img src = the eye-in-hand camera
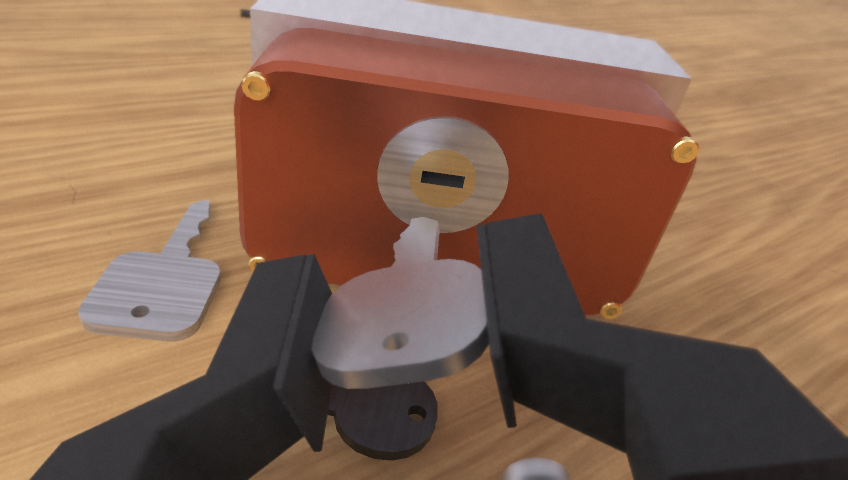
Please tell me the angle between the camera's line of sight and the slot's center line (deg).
30

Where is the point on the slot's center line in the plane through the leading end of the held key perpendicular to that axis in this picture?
(443, 206)

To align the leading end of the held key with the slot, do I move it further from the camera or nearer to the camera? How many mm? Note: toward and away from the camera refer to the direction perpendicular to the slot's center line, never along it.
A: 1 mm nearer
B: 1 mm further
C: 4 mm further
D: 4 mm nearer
D

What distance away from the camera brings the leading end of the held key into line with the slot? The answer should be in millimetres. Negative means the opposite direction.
-4

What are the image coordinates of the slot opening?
(442, 179)

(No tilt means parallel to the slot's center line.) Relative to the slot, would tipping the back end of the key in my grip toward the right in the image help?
Yes

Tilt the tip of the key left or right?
Left

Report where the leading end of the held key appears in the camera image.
(418, 222)

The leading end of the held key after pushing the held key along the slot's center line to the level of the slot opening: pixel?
(419, 194)

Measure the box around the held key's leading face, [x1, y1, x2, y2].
[411, 216, 425, 228]

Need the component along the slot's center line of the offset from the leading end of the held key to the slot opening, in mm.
11

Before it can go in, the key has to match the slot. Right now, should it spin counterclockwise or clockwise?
clockwise

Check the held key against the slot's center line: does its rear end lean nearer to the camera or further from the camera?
nearer

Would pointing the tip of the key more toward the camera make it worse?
No
